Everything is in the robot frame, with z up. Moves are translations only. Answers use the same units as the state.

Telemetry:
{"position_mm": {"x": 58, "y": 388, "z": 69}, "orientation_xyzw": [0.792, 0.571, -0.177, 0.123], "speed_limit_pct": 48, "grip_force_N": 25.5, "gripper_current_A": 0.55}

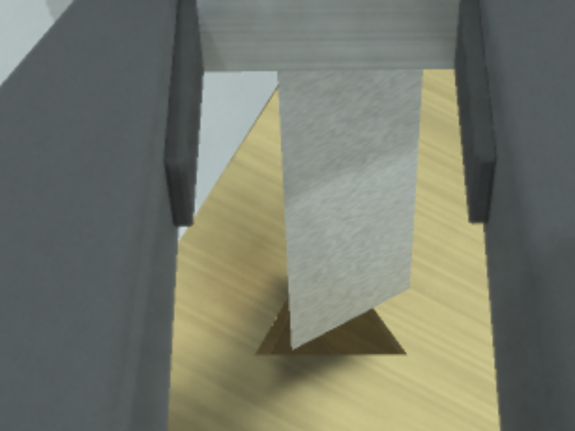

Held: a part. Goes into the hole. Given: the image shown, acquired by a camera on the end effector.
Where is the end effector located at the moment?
{"x": 58, "y": 388, "z": 69}
